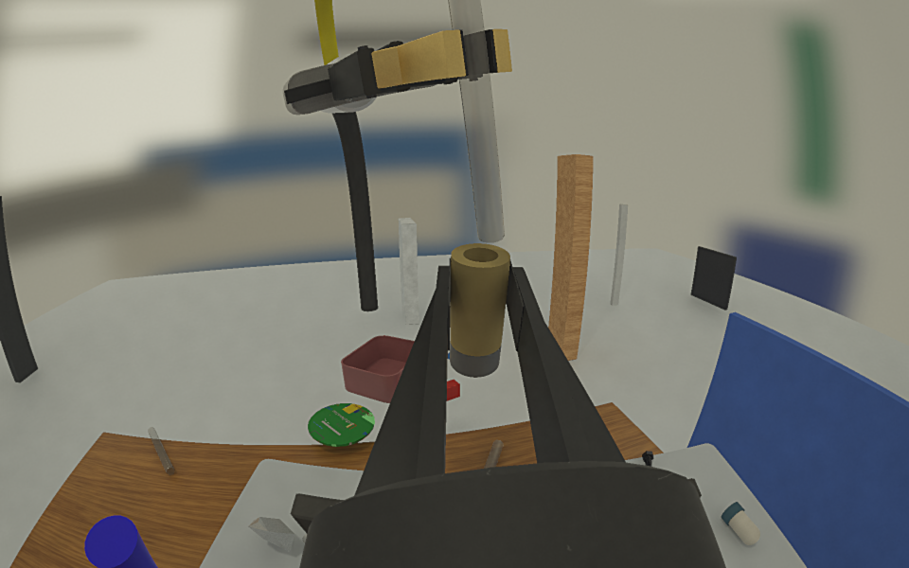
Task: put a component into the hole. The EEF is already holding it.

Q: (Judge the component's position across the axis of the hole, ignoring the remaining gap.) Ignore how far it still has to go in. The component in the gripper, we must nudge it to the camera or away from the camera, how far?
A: To the camera, 1.9 mm.
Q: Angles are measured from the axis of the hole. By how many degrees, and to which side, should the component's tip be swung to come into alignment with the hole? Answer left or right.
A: 8 degrees, left
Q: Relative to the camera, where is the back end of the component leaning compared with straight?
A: Toward the camera
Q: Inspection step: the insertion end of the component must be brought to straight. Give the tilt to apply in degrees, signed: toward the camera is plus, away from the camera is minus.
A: 5°
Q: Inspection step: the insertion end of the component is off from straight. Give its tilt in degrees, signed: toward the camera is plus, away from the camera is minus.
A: -5°
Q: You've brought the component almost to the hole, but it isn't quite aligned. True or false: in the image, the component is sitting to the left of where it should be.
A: False
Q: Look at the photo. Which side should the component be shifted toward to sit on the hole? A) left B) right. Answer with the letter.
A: A
